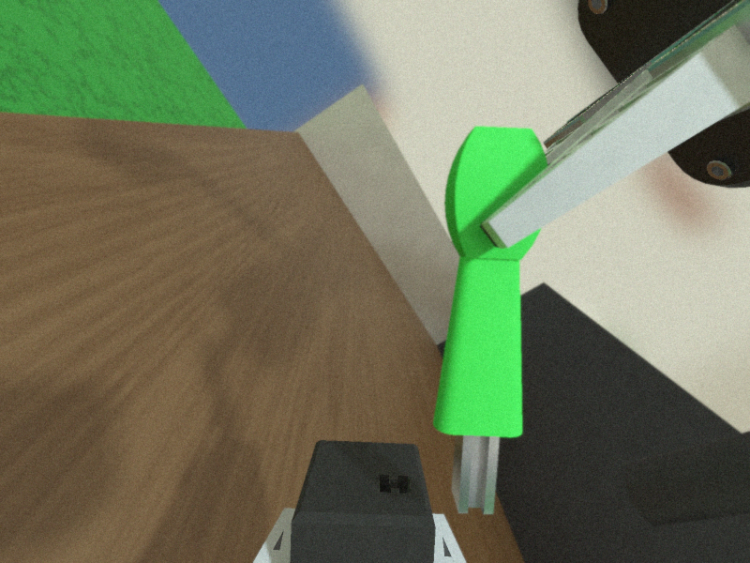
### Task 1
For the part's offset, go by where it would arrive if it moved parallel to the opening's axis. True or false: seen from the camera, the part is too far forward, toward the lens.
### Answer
True

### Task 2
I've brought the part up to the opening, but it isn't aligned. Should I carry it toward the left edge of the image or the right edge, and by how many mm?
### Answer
The left edge, 15.9 mm

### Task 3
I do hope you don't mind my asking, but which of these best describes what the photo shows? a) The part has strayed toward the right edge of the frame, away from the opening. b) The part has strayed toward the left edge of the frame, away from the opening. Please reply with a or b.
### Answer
a

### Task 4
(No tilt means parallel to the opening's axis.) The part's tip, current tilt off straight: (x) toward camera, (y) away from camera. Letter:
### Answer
y

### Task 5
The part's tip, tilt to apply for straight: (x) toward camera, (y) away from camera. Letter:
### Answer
x

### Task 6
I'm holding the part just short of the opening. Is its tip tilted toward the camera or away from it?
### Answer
Away from the camera.
